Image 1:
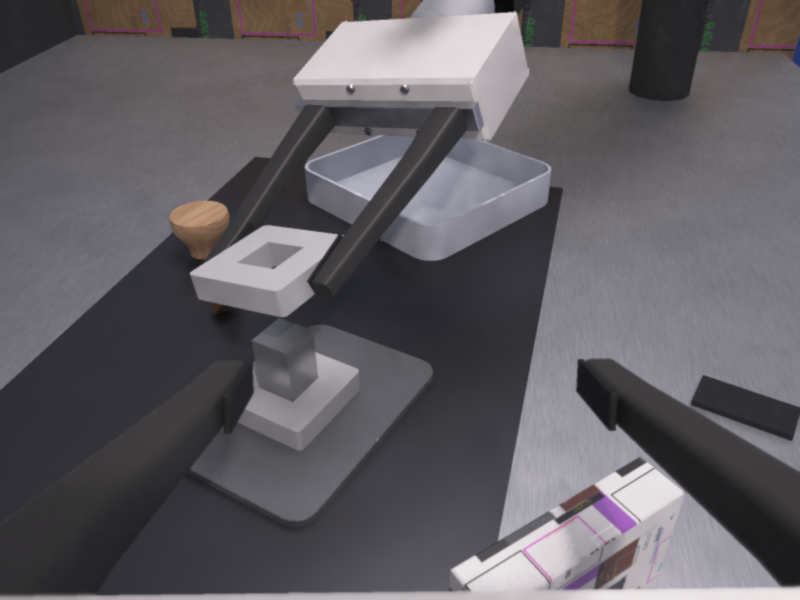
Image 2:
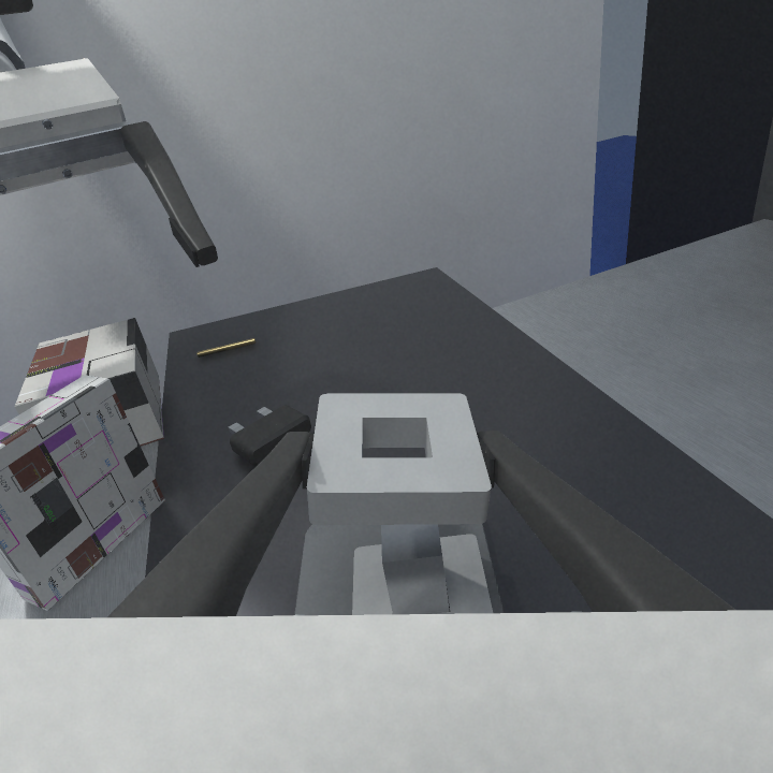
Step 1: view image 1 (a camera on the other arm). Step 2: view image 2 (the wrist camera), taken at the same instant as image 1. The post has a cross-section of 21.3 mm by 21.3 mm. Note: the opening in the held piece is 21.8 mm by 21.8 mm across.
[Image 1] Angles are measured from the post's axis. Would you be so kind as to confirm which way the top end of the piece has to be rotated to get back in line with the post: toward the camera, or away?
Toward
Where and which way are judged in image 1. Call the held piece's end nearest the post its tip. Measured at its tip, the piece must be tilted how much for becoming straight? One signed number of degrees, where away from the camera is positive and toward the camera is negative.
+6.2°
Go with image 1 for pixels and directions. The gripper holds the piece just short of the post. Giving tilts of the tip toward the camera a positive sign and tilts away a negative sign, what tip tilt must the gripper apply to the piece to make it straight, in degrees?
-6.2°
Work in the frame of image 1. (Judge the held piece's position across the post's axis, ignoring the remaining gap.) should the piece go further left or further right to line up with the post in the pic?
further left
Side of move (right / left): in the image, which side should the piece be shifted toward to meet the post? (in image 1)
Left
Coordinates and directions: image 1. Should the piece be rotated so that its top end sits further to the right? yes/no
yes
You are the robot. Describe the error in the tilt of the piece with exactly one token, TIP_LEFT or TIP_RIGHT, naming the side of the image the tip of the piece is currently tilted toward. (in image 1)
TIP_RIGHT
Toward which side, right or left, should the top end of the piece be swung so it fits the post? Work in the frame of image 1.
right
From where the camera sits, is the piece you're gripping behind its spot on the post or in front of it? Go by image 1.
In front
